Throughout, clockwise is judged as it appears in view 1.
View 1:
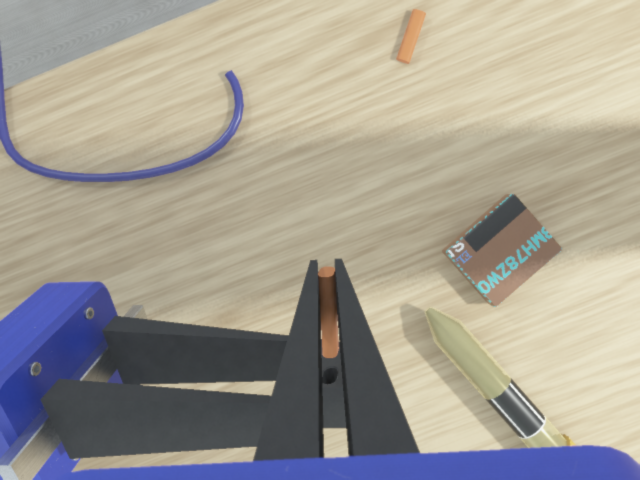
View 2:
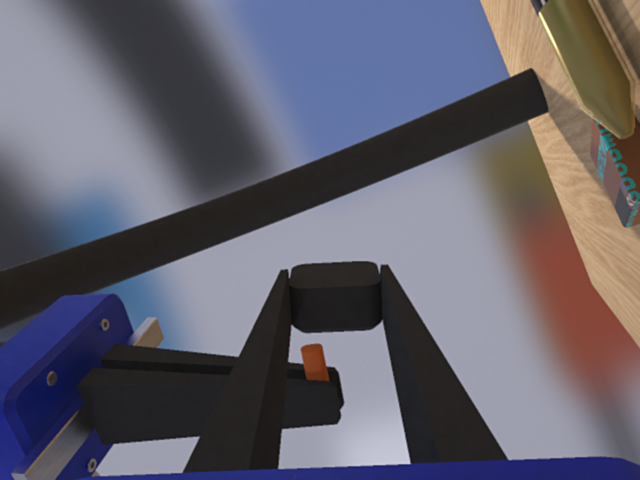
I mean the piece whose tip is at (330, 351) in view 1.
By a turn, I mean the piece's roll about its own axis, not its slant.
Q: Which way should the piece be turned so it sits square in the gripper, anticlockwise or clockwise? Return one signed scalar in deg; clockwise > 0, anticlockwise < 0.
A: -11

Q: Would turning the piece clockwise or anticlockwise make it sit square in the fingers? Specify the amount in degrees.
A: anticlockwise, 11°
